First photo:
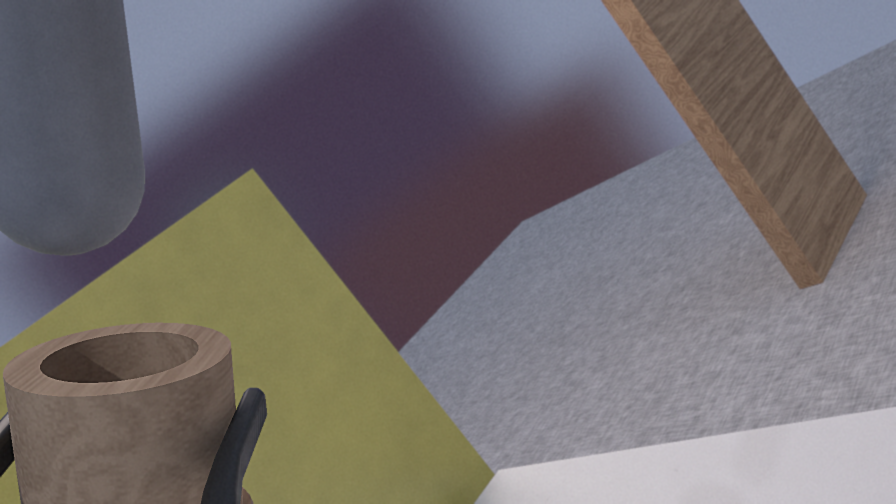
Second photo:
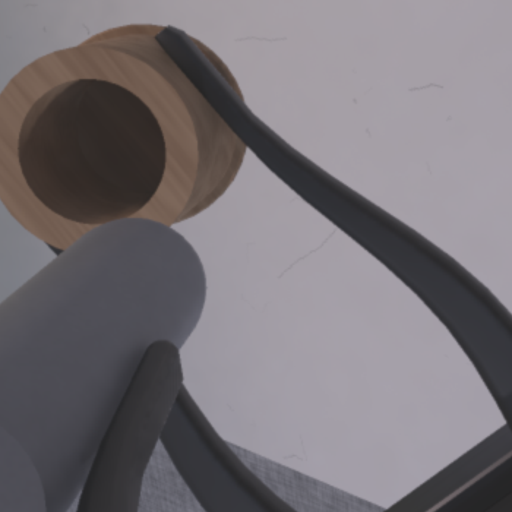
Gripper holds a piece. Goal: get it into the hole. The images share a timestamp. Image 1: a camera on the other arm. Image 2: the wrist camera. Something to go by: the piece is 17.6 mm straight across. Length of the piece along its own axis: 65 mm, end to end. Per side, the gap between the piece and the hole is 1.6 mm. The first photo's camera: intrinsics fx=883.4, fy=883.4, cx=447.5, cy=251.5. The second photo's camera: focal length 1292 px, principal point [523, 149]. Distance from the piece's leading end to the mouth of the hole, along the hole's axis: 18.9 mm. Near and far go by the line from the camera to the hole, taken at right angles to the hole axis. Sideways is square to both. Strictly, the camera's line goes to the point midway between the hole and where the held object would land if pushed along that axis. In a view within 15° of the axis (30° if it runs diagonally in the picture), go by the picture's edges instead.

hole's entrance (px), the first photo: [121, 355]
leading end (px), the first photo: [74, 251]
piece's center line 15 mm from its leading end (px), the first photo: [54, 120]
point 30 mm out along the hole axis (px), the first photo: [98, 139]
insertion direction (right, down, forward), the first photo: [0.02, 0.97, 0.23]
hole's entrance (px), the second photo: [92, 152]
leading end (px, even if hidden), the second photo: [150, 269]
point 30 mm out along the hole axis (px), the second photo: [10, 192]
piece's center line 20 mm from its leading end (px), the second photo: [103, 320]
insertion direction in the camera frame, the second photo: [-0.01, -0.16, 0.99]
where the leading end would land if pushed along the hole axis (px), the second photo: [187, 237]
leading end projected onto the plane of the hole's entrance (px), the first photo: [92, 404]

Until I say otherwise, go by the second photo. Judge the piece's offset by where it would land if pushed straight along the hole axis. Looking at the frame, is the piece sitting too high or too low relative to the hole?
Too low

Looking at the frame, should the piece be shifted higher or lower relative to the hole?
Higher

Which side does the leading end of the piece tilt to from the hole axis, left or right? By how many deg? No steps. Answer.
left, 1°

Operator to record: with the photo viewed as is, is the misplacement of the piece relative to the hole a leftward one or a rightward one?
Rightward

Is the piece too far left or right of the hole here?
right

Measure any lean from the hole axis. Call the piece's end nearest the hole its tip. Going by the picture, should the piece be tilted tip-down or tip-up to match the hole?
tip-down

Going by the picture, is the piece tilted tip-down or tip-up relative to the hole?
tip-up
